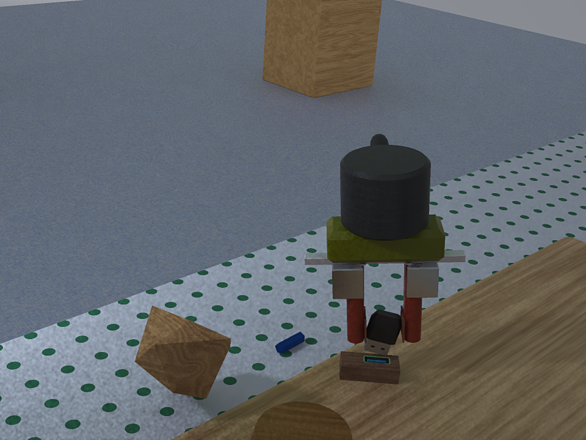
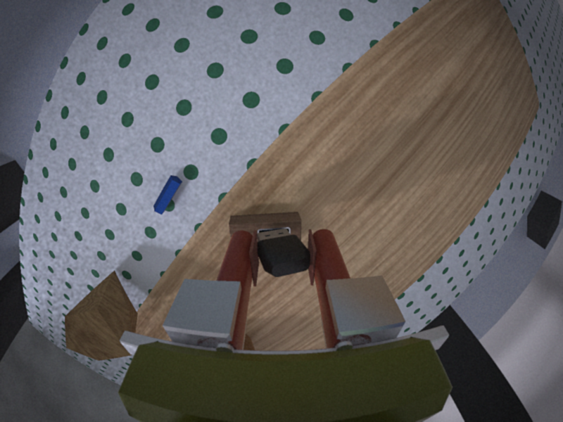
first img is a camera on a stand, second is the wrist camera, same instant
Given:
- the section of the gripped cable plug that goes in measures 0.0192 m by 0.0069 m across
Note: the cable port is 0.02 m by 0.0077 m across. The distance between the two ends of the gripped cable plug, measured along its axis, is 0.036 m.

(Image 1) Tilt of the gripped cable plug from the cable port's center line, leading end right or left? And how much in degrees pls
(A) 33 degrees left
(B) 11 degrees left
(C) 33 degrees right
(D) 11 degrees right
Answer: B
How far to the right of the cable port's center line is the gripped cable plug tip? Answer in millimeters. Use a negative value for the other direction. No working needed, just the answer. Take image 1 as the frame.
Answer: -2
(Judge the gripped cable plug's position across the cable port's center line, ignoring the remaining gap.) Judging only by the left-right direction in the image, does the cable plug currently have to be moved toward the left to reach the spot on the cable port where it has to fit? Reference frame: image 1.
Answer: No
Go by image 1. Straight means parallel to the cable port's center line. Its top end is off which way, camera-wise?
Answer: Away from the camera.
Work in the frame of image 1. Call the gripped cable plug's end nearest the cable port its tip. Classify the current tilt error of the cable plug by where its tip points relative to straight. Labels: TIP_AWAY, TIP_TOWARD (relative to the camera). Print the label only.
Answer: TIP_TOWARD
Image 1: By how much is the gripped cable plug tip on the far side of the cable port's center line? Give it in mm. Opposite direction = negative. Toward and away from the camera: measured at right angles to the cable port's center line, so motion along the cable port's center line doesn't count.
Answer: 3
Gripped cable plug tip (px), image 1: (375, 350)
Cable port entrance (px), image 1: (376, 359)
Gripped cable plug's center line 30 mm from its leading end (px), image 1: (386, 320)
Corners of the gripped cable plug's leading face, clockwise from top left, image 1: (363, 345), (386, 351), (386, 356), (364, 350)
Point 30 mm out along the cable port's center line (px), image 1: (381, 328)
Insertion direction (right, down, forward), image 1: [-0.07, 0.90, 0.42]
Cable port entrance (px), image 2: (274, 234)
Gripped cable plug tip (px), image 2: (272, 235)
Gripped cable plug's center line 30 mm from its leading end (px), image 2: (287, 261)
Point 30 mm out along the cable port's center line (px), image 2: (278, 261)
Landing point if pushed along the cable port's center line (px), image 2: (271, 230)
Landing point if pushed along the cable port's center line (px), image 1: (374, 357)
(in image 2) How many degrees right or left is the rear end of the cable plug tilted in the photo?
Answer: 11° right.
